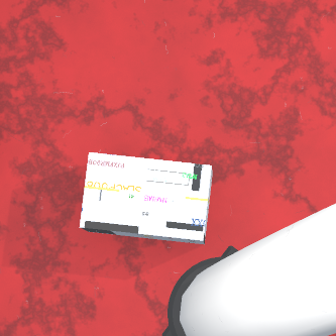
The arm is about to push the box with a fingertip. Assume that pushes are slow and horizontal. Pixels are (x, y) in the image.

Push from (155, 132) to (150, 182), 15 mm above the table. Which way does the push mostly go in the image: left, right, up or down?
down

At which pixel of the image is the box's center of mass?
(148, 199)

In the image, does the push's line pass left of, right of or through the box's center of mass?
Through it

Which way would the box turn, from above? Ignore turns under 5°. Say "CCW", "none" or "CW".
none
